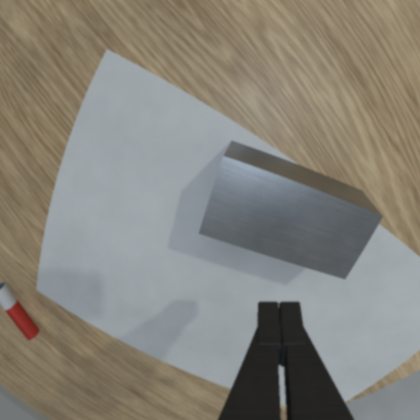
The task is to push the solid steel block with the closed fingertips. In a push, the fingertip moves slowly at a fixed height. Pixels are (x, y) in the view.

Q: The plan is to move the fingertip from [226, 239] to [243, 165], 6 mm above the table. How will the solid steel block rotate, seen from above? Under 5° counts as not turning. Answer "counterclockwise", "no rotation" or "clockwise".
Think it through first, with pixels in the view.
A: In the view, it goes mostly up.
The center of mass is at [289, 209]. Projected to the push's height, it's at [287, 200].
The push's line passes left of the center of mass.
Pushing up, left of the center of mass, turns it clockwise.
Answer: clockwise
